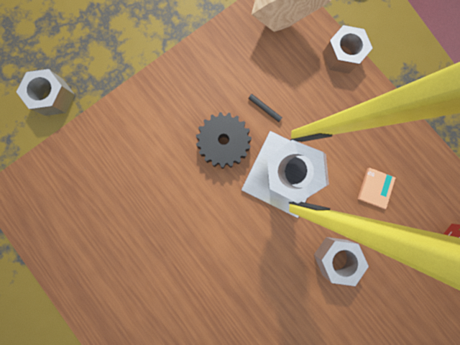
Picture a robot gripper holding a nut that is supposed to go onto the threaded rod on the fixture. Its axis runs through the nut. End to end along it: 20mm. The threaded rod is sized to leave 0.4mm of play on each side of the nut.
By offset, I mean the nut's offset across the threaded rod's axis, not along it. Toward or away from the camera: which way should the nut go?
Toward the camera
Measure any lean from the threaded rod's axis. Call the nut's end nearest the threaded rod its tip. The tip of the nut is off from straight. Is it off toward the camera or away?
away
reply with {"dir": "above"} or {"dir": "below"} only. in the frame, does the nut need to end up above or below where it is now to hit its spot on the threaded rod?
{"dir": "above"}
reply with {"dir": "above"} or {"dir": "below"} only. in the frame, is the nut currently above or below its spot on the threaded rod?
{"dir": "below"}
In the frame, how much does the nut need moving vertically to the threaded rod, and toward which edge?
2.9 mm, toward the top edge
